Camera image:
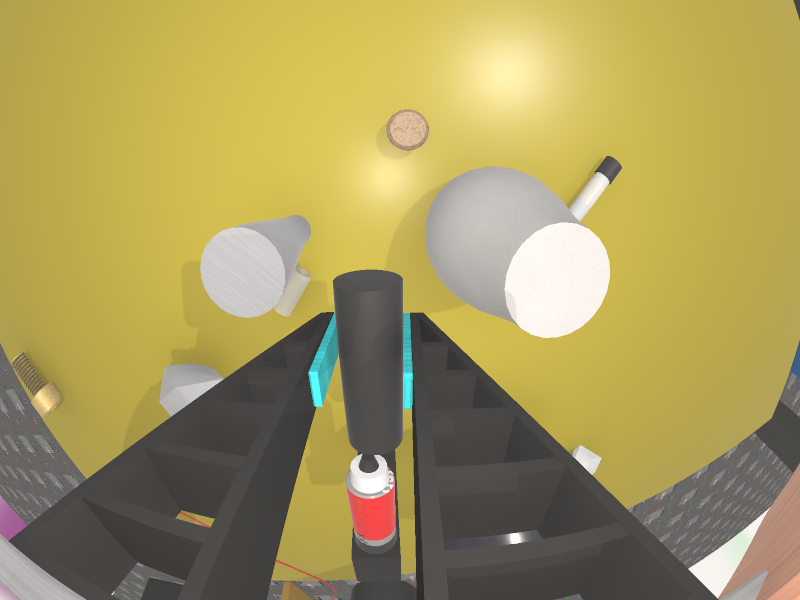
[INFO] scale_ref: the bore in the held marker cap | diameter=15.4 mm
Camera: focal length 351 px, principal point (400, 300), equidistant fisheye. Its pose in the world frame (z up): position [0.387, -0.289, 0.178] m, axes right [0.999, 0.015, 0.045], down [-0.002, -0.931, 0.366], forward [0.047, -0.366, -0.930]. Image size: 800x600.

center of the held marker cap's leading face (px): (375, 436)
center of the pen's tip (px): (367, 456)
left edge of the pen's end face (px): (361, 456)
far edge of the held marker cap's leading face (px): (374, 418)
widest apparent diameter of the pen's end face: 12 px
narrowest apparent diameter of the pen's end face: 9 px
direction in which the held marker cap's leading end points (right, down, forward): [0.00, 0.93, 0.37]
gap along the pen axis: 6.2 mm
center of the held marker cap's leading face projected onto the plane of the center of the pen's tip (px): (376, 448)
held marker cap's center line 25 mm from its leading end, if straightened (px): (372, 376)
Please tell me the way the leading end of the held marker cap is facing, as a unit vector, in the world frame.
[0.02, -1.00, 0.00]
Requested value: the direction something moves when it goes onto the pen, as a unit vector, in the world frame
[0.02, -1.00, 0.00]
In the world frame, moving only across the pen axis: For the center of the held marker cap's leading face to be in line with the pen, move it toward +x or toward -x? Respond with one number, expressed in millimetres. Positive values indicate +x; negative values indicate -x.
-2.9
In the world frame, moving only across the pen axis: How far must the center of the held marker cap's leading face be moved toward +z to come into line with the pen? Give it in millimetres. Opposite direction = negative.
3.7
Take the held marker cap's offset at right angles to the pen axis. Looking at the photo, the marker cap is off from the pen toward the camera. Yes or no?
No
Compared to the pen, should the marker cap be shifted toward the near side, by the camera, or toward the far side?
Toward the near side, 3.5 mm.
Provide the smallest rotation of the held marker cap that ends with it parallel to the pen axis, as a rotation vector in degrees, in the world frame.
[0, 0, 0]
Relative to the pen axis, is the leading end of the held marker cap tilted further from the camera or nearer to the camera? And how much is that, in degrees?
0°
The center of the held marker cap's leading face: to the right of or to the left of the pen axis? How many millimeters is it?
3.1 mm right
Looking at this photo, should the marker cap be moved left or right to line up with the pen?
It should be moved left.
